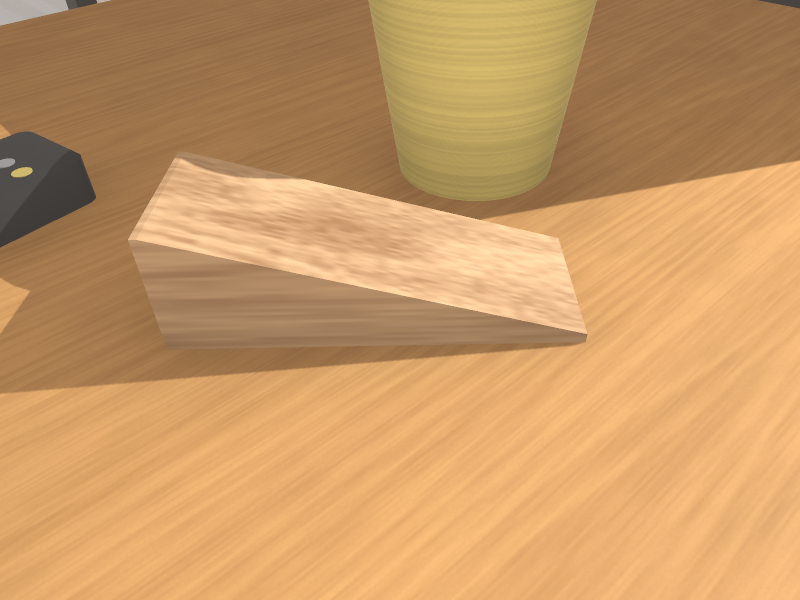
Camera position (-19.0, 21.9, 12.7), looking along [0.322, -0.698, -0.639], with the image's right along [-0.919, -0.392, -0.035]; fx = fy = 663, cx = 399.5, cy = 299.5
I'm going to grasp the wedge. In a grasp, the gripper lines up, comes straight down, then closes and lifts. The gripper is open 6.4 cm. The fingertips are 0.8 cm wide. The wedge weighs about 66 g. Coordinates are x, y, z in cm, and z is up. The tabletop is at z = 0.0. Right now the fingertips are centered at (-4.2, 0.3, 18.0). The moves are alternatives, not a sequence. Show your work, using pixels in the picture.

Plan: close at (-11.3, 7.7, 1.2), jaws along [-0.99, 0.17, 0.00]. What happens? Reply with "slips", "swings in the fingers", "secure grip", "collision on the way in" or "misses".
Open fingertips: (277, 224) and (453, 288)
Their height above the table: 1.2 cm
Way in: a finger hits the wedge at (235, 166).
Answer: collision on the way in

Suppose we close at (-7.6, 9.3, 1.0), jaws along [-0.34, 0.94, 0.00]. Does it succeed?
Open fingertips: (195, 336) and (251, 207)
Their height above the table: 1.0 cm
Way in: clear.
The fingers overlap it by 2.6 cm from their tips.
Width at the pads: 4.5 cm
Once gripped, the pads press on it head-on.
Weight: about 66 g
Center of mass: (318, 261), 2.9 cm horizontally from the middle of where it's gripped
The pads can hold that.
Answer: Yes.

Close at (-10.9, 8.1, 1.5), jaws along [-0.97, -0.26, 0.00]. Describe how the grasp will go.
Open fingertips: (239, 245) and (453, 256)
Their height above the table: 1.5 cm
Way in: a finger hits the wedge at (192, 193).
Answer: A finger hits the wedge on the way in.

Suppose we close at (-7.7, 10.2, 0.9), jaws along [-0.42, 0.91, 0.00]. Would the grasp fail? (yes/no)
Open fingertips: (232, 225) and (190, 364)
Their height above the table: 0.9 cm
Way in: clear.
The fingers overlap it by 2.8 cm from their tips.
Width at the pads: 4.5 cm
Once gripped, the pads press on it head-on.
Weight: about 66 g
Center of mass: (318, 261), 3.1 cm horizontally from the middle of where it's gripped
The pads can hold that.
Answer: no

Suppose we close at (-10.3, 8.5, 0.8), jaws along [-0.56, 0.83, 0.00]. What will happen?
Open fingertips: (311, 216) and (332, 344)
Their height above the table: 0.8 cm
Way in: clear.
The fingers overlap it by 2.0 cm from their tips.
Width at the pads: 4.8 cm
Once gripped, the pads press on it about 10° from head-on.
Weight: about 66 g
Center of mass: (318, 261), 0.1 cm horizontally from the middle of where it's gripped
The pads can hold that.
Answer: It's held firmly, and lifts cleanly.
